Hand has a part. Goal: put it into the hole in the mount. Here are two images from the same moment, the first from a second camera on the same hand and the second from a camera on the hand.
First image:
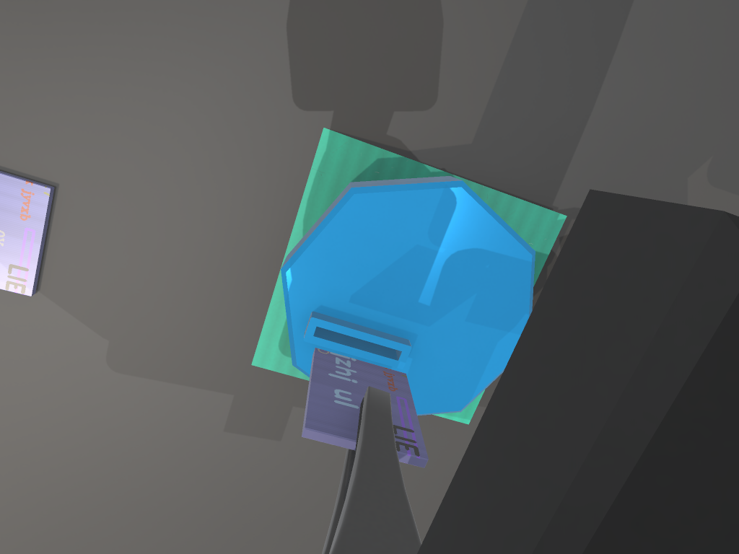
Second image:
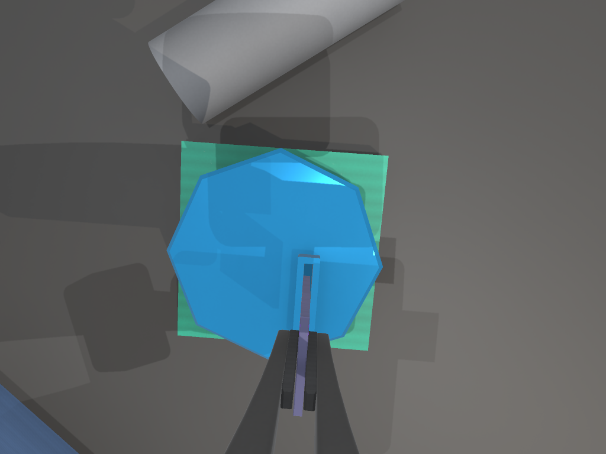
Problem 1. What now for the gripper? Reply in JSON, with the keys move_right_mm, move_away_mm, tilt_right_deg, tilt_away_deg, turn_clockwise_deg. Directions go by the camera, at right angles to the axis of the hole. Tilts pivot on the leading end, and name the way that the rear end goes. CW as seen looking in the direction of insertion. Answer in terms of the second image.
{"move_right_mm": 0.4, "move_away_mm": -0.1, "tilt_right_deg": 0, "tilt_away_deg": 0, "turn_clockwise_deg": 0}
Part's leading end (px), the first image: [360, 363]
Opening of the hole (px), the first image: [358, 343]
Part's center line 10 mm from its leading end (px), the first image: [361, 385]
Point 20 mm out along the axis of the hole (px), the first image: [361, 381]
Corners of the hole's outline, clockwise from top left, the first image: [316, 326], [402, 351], [398, 360], [313, 336]
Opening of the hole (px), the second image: [306, 299]
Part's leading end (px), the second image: [303, 313]
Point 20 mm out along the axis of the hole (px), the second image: [304, 323]
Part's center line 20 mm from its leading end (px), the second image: [302, 343]
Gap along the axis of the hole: 12.4 mm
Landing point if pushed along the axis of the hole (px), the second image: [304, 299]
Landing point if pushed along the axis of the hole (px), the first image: [358, 342]
